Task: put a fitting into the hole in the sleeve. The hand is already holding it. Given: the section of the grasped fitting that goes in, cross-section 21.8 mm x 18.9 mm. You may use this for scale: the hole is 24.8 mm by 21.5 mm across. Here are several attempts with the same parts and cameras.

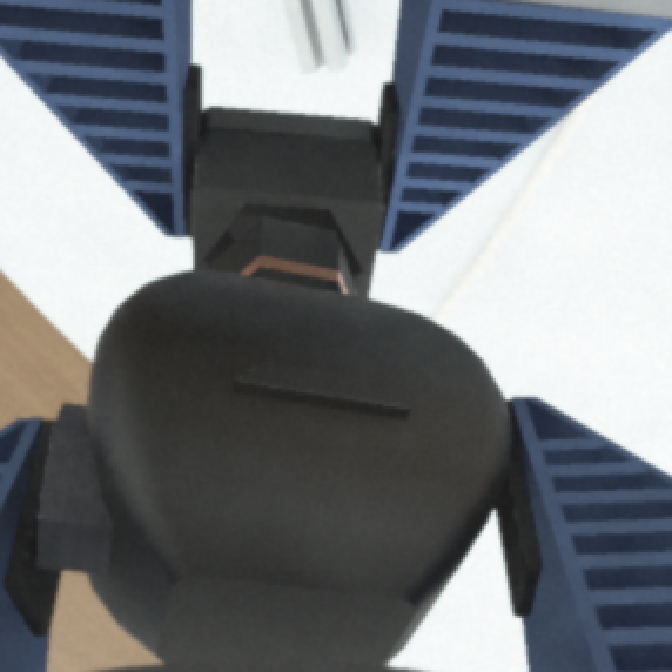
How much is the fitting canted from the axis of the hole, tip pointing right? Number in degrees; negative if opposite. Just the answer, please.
-1
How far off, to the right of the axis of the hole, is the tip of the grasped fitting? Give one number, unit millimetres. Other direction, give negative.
0
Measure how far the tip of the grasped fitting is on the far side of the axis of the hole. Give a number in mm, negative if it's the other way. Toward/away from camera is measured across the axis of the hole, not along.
-3
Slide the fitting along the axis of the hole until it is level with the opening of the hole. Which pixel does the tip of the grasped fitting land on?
(285, 249)

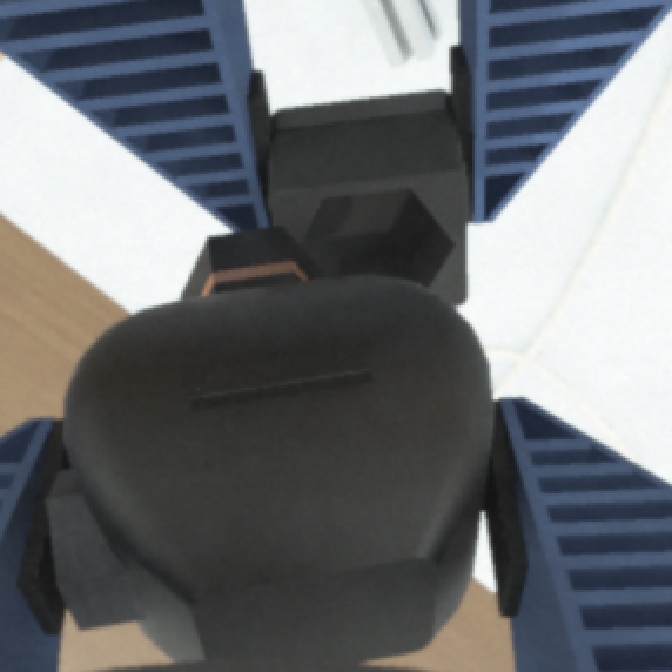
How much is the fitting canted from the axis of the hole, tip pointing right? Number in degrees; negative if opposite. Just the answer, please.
-9
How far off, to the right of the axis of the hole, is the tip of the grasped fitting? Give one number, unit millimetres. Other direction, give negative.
-18
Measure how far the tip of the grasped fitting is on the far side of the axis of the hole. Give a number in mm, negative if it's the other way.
2
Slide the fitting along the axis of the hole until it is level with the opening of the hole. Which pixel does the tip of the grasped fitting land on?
(252, 268)

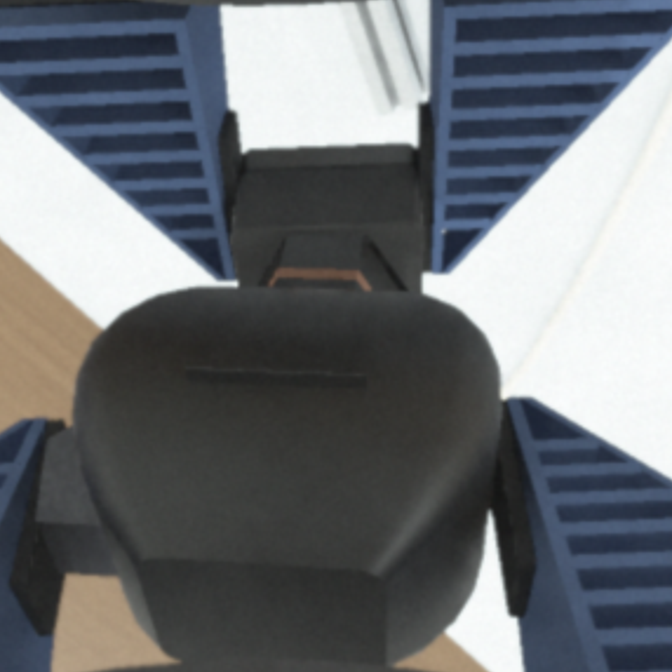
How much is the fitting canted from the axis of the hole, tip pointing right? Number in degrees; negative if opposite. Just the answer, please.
5
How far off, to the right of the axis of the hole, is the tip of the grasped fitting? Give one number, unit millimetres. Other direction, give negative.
0
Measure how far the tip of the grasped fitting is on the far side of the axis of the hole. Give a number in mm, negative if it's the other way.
-3
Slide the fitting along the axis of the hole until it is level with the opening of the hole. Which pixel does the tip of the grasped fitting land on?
(329, 282)

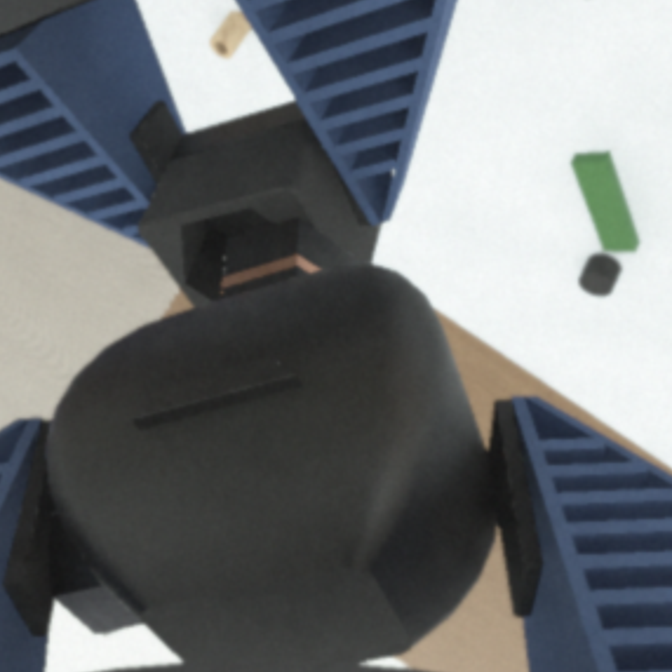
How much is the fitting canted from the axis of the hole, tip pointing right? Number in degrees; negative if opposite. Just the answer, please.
-11
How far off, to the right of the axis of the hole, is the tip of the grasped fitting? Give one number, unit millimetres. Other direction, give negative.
6
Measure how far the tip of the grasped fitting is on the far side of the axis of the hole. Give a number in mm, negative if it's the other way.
-5
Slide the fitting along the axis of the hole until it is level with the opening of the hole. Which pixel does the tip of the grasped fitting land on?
(291, 262)

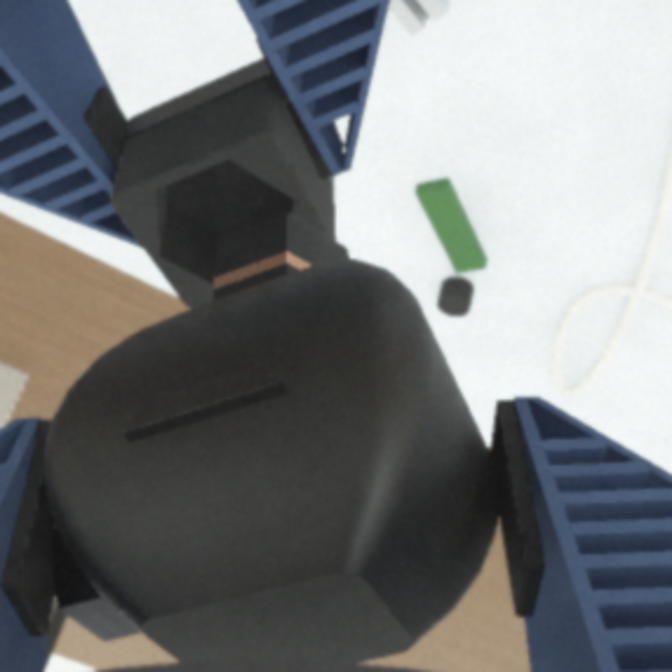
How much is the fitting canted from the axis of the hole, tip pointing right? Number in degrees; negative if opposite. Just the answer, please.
-1
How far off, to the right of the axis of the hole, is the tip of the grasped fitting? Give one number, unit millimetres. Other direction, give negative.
9
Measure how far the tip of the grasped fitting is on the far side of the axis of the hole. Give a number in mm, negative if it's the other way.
-2
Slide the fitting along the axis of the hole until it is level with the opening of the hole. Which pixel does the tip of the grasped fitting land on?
(282, 223)

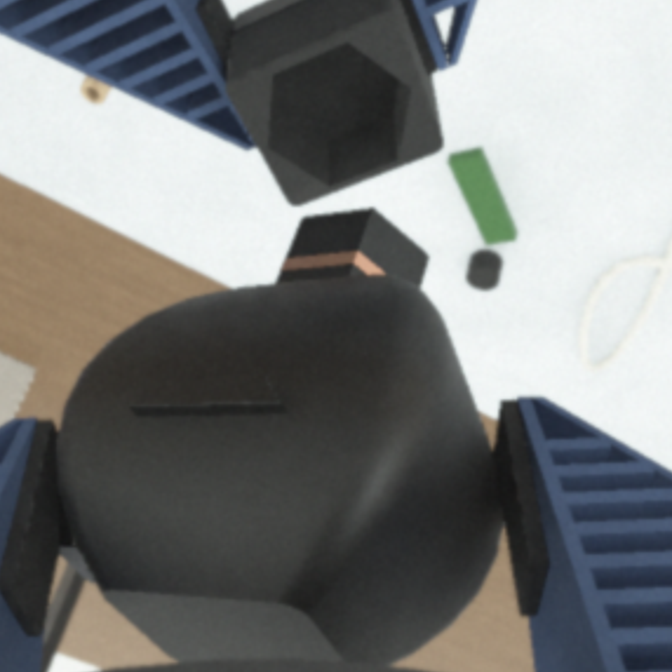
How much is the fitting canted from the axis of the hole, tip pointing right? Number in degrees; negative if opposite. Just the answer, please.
16
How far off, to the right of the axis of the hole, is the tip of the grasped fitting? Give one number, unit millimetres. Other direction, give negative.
2
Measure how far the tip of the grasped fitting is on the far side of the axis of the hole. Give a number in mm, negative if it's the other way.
7
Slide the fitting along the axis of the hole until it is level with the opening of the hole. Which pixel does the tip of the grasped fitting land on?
(354, 157)

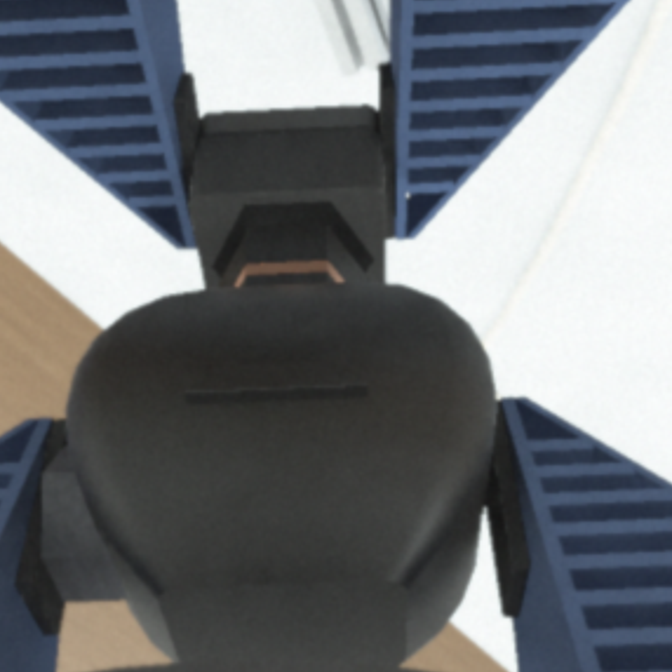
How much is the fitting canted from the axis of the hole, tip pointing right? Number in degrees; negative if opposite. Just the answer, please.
0
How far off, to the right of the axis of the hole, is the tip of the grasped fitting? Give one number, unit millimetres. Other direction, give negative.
0
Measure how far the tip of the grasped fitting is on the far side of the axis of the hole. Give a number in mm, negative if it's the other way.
0
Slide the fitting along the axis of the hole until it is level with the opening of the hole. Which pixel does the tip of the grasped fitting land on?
(293, 263)

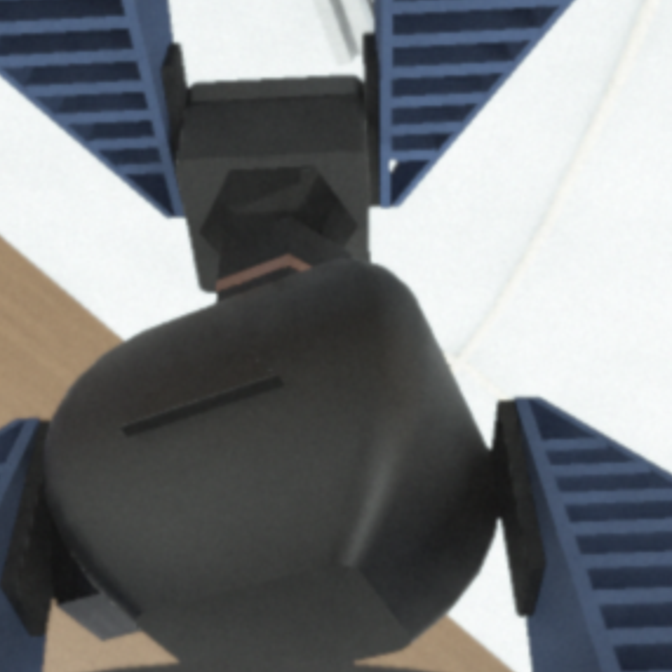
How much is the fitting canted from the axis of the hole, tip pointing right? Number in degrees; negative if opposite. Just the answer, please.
0
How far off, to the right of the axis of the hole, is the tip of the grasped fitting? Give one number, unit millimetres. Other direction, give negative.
1
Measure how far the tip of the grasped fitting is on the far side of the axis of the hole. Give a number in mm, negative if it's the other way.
2
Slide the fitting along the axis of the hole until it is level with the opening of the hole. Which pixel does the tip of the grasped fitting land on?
(285, 237)
